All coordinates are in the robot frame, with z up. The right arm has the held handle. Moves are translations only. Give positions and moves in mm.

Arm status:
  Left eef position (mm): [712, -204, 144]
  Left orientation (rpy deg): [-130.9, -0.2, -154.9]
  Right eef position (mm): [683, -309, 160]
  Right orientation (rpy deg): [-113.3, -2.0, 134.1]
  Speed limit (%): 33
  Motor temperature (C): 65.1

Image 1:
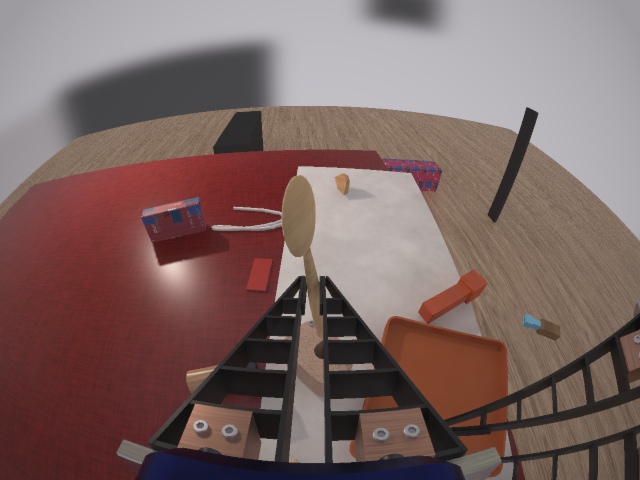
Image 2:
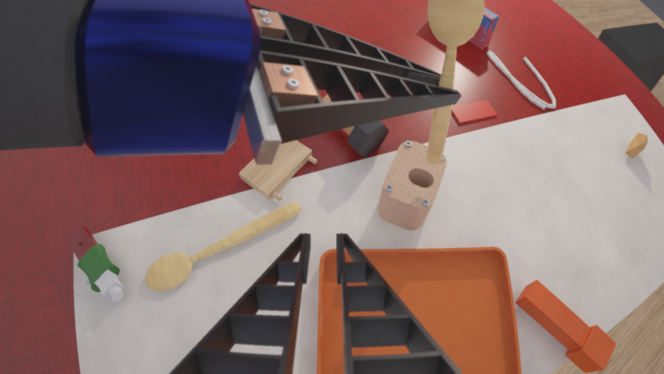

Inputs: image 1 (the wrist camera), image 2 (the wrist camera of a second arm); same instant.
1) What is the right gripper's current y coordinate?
-309 mm
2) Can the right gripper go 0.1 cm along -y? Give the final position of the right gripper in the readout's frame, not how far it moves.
[683, -310, 160]
